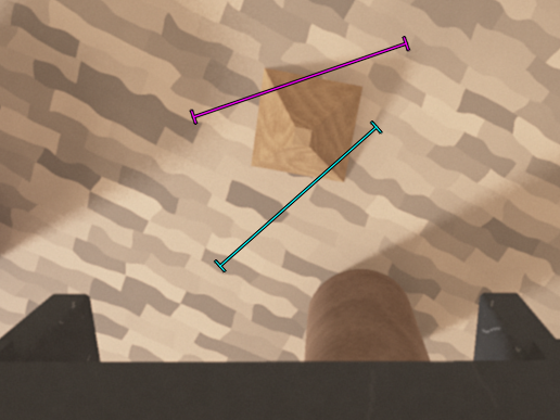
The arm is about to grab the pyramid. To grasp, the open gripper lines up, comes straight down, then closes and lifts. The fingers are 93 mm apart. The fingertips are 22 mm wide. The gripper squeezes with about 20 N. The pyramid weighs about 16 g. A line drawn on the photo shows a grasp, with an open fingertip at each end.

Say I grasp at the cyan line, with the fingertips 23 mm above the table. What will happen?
A finger catches its edge, and pushes it aside.
